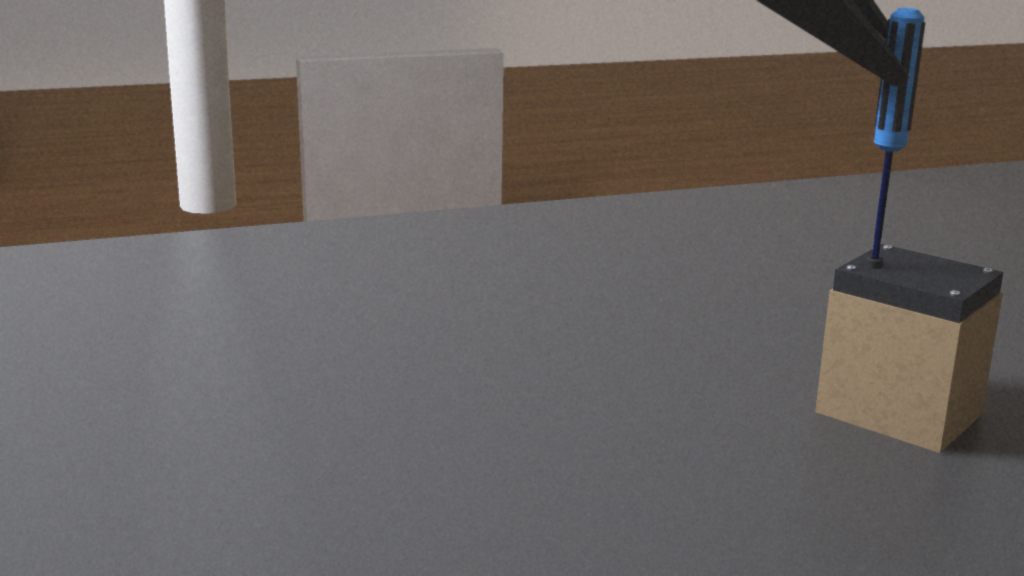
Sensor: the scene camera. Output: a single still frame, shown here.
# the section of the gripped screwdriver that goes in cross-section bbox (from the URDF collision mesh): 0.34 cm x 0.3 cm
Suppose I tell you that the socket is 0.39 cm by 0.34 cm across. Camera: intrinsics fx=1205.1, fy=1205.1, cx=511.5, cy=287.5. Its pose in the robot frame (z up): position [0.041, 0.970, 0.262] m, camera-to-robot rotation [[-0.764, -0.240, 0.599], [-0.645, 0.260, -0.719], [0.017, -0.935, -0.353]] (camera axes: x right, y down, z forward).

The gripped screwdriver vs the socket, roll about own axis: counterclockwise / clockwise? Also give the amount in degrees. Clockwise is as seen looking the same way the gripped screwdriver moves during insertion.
Hard to tell from this view: somewhere between 11° clockwise and 50° counterclockwise. A closer look or another angle would help.
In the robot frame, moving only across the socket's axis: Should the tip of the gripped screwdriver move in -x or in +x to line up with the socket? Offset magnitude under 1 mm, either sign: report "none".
none
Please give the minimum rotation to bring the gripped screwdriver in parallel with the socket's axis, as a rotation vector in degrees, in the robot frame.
[0, 0, 0]
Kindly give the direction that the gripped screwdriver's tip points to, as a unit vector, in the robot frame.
[0.00, 0.00, -1.00]
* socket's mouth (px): [875, 258]
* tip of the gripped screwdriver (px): [875, 257]
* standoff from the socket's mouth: 0.2 mm
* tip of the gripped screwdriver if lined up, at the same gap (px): [875, 257]
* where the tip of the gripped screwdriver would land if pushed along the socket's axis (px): [875, 257]
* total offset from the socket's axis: 0.1 mm
